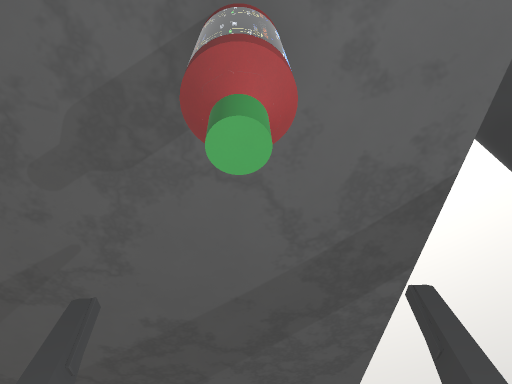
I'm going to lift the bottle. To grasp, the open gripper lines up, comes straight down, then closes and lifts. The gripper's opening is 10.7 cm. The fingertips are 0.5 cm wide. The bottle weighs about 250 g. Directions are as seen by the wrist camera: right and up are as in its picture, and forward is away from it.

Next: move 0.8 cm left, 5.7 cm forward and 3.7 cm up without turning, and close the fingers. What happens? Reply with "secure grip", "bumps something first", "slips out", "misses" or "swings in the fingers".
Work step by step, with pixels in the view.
Open fingertips: [133, 193] and [342, 185]
Their height above the table: 13.5 cm
Way in: clear.
Between the pads: nothing. They close 1.8 cm to the side of it.
Answer: misses
